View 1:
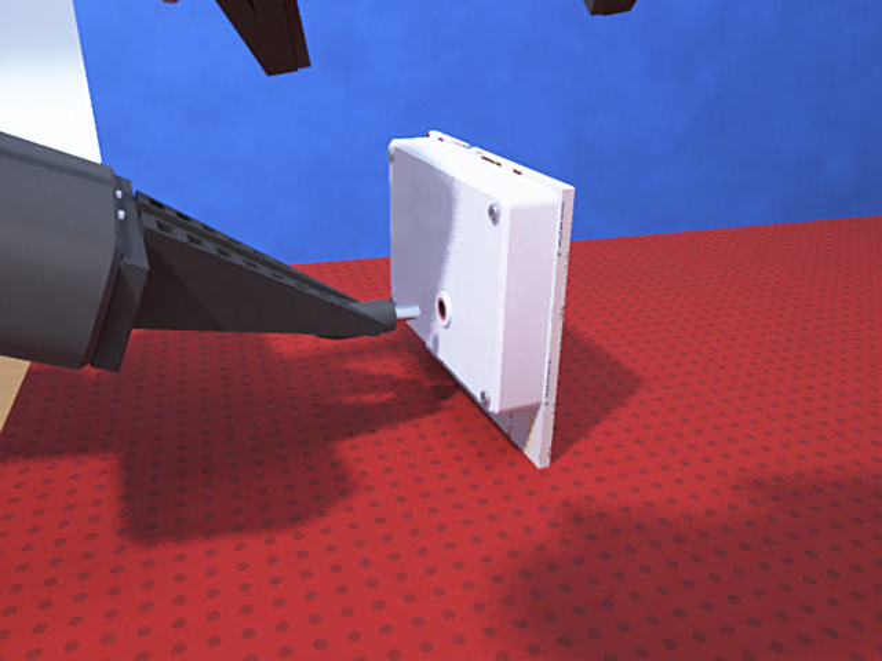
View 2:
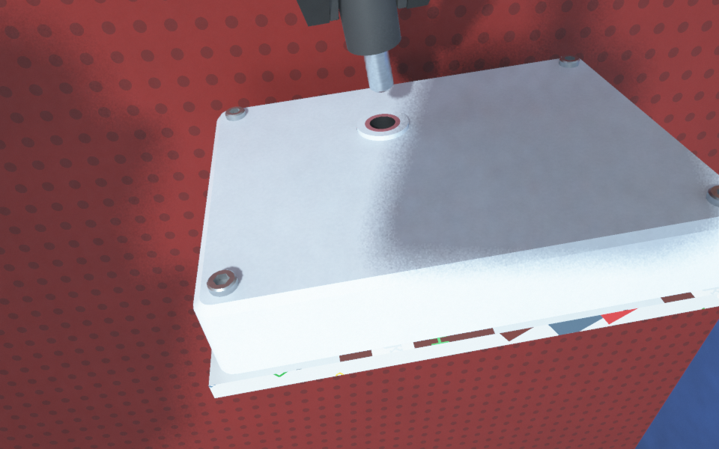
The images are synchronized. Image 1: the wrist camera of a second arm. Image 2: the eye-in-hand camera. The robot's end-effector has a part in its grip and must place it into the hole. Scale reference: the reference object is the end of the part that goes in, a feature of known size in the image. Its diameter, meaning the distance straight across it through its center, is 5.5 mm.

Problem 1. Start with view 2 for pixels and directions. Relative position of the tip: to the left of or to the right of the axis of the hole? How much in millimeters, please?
0.5 mm right
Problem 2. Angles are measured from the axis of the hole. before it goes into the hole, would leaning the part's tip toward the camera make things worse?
no
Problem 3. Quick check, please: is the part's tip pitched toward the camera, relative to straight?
No
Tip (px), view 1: [418, 310]
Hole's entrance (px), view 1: [441, 308]
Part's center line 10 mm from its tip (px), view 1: [392, 314]
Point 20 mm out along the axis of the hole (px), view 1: [389, 316]
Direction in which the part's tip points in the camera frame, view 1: [0.88, -0.15, 0.46]
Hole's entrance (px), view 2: [382, 122]
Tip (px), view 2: [382, 88]
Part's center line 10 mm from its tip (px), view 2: [374, 46]
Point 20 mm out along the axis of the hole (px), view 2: [376, 40]
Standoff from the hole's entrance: 9.0 mm
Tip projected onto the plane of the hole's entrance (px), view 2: [384, 123]
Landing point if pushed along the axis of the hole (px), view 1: [441, 307]
